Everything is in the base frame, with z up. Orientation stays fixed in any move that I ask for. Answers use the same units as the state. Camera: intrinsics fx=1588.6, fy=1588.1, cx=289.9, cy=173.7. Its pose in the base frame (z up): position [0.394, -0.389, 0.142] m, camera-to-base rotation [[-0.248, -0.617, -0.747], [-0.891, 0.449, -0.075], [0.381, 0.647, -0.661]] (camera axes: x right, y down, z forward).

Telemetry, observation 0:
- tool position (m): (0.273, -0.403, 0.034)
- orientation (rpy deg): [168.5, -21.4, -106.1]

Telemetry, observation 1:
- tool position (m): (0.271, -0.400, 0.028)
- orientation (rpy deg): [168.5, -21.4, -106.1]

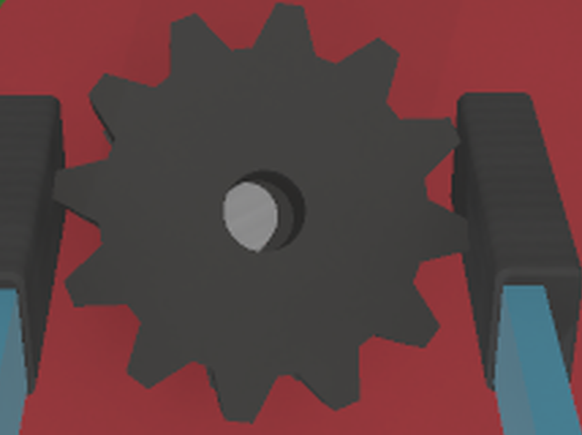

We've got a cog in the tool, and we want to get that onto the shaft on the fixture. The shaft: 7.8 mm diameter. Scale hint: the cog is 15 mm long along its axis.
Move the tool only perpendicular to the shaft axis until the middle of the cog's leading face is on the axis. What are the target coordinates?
(0.272, -0.399, 0.027)
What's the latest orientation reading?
[168.5, -21.4, -106.1]
